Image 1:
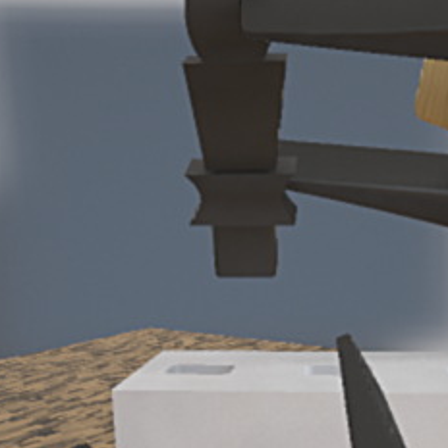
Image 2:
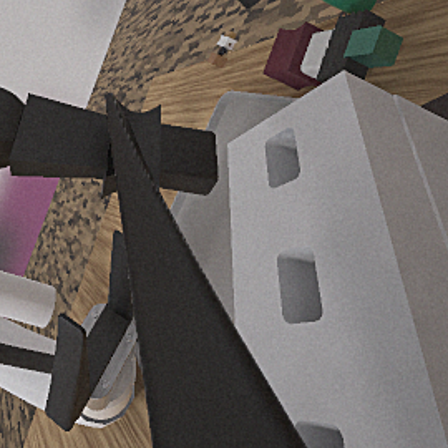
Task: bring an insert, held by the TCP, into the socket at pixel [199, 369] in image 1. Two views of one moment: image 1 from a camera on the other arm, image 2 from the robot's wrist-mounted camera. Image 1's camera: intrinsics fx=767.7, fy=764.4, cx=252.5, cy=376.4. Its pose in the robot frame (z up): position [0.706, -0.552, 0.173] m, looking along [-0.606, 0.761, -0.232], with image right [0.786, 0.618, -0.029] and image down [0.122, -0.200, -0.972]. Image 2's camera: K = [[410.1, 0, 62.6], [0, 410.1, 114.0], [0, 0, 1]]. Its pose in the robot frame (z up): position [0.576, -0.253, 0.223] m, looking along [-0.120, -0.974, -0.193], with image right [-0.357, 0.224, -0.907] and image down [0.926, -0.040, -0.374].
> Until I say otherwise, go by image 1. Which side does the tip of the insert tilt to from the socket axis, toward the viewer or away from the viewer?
Away
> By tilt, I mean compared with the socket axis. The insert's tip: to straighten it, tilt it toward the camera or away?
Toward, by 20°.
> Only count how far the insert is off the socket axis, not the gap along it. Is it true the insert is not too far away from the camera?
Yes
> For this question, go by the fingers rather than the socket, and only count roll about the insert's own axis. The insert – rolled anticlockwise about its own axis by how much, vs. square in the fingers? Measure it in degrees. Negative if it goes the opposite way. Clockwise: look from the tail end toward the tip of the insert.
-25
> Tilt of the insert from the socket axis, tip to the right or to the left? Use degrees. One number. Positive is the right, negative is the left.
2
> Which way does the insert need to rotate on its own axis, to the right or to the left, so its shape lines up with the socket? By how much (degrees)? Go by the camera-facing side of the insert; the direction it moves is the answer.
3° left
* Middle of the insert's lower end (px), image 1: (247, 270)
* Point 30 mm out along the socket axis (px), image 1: (195, 274)
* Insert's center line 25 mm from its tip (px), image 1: (242, 191)
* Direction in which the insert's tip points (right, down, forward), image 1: [0.04, 0.83, 0.56]
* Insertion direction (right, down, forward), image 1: [0.03, 0.97, 0.23]
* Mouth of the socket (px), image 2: (281, 157)
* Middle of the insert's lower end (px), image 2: (211, 163)
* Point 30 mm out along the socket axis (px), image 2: (210, 126)
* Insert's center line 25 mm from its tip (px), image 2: (131, 150)
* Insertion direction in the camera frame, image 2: [0.91, 0.37, 0.19]
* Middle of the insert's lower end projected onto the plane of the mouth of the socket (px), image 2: (290, 196)
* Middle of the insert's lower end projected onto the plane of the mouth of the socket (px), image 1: (250, 368)
